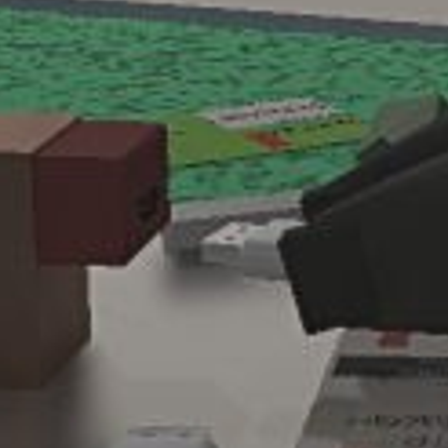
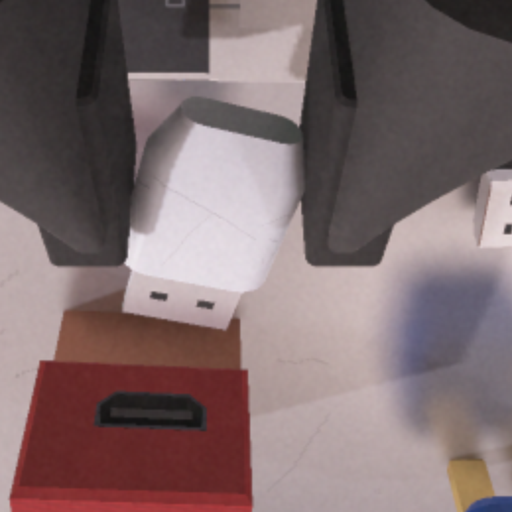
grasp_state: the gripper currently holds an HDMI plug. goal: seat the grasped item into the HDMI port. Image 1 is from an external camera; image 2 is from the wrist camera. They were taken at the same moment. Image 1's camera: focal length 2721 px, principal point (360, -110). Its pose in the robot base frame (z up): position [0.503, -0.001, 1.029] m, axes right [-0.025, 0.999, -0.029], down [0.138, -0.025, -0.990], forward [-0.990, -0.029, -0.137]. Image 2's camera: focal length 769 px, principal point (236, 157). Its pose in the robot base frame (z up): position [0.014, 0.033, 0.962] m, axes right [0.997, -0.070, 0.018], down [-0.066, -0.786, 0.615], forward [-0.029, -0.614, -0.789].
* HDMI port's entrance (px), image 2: (151, 410)
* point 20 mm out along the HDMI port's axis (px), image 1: (250, 207)

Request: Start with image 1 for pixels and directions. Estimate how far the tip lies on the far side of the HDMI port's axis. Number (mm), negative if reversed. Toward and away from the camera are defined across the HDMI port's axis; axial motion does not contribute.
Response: -0.5
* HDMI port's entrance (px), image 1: (148, 205)
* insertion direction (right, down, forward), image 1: [-0.98, 0.00, 0.19]
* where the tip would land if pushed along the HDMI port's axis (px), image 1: (146, 241)
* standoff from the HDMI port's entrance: 13.7 mm

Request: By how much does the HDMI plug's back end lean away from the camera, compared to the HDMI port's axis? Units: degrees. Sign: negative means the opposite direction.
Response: -10

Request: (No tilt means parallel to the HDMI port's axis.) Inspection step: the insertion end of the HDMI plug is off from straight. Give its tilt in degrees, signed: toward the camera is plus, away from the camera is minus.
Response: -10°
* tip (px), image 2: (175, 309)

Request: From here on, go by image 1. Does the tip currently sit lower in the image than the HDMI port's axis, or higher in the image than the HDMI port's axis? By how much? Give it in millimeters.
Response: lower, 6.8 mm

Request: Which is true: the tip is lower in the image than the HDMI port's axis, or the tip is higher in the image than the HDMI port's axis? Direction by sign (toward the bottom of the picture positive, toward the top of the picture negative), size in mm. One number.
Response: 6.8
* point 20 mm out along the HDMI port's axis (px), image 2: (156, 314)
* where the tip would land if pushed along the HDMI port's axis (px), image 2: (170, 372)

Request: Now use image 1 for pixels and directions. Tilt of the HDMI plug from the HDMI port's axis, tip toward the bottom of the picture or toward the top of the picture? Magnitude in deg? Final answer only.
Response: up, 4 degrees
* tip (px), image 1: (216, 243)
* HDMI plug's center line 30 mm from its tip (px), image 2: (238, 131)
